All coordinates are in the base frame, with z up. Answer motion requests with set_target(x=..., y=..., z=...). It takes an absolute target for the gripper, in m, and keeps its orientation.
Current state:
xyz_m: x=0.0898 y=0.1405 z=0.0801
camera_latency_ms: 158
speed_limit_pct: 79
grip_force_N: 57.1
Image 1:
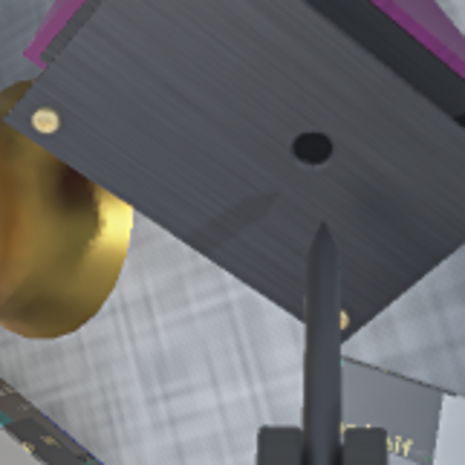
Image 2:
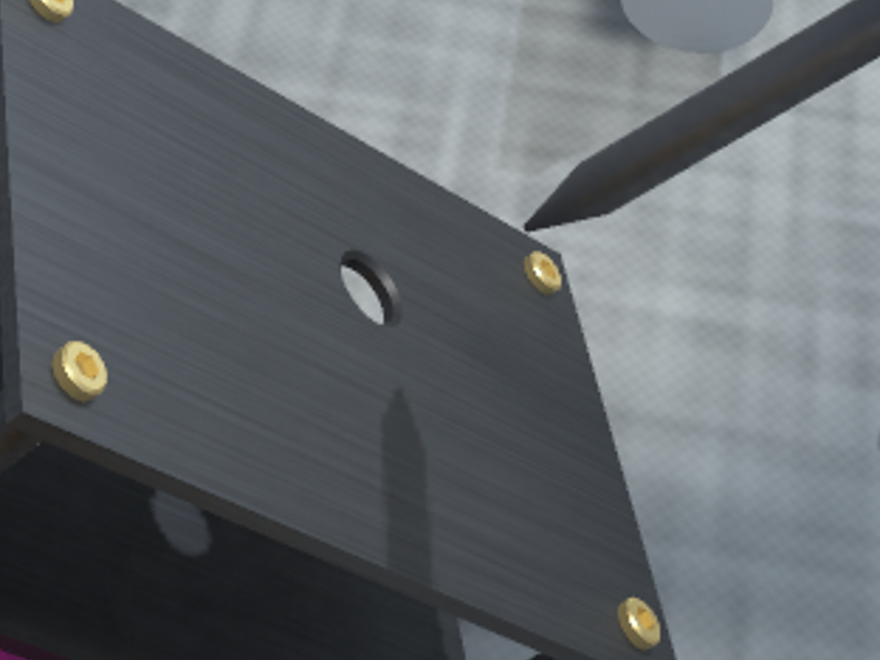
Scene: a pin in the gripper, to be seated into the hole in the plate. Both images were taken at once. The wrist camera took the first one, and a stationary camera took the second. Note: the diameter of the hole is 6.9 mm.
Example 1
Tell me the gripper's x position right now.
0.0898

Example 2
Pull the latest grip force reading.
57.1 N
